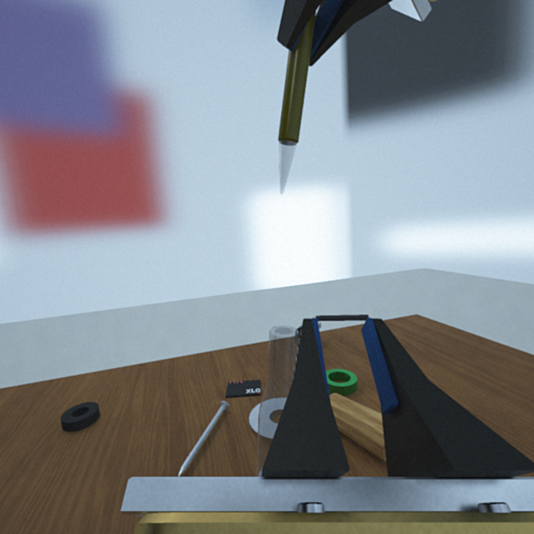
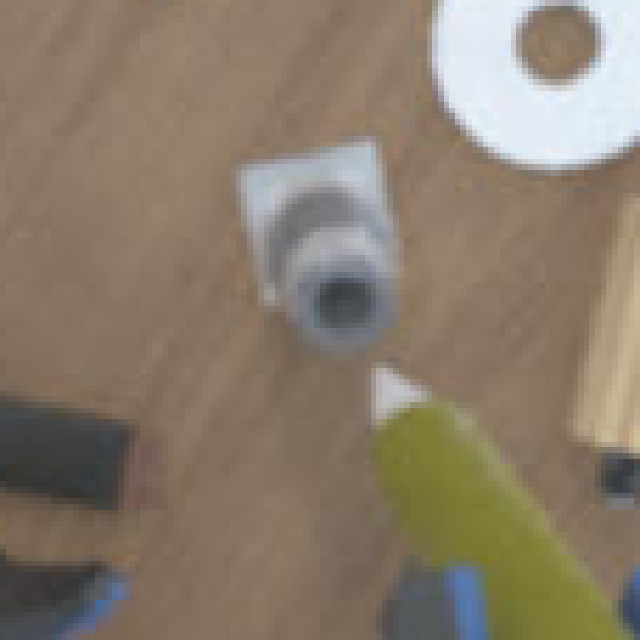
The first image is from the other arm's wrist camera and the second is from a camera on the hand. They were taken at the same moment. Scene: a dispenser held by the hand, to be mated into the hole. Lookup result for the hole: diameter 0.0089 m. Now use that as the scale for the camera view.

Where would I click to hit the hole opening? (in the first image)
(283, 330)

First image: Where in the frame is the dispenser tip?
(281, 194)

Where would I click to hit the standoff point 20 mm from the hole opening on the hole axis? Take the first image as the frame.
(285, 292)

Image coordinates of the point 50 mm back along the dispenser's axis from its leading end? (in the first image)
(296, 79)

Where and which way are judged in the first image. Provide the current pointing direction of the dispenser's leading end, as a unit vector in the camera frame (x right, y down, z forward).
[-0.12, 0.98, 0.17]

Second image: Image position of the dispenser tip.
(380, 376)

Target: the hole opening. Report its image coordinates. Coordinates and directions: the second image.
(343, 304)

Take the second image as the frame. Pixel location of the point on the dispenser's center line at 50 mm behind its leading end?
(497, 571)

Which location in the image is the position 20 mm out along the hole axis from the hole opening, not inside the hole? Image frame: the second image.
(351, 331)

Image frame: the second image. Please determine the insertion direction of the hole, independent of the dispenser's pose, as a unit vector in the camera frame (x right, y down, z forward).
[0.09, -0.18, 0.98]

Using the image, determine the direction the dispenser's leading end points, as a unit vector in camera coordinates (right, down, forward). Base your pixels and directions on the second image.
[0.00, -0.23, 0.97]

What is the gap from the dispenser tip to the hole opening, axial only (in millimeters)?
67 mm

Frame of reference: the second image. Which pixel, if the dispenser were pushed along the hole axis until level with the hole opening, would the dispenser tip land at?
(345, 273)

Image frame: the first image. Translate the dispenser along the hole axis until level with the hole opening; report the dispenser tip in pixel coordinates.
(277, 328)

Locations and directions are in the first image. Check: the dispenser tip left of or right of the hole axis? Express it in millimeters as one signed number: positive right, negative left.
-4

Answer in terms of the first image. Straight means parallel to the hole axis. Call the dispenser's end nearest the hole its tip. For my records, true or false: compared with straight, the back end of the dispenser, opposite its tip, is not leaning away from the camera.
False

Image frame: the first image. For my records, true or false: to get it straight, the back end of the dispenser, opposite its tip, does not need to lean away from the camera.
True

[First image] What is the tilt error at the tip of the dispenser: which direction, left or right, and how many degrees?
Left, 6°

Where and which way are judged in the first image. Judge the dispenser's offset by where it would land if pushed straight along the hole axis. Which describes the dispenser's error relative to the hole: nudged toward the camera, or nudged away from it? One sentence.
It's nudged away from the camera.

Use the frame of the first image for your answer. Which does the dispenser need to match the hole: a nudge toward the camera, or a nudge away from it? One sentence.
It needs a nudge toward the camera.

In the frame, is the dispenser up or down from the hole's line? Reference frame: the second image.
It's up from the line in the frame.

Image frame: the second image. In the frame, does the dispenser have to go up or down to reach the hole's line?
It has to go down in the frame.
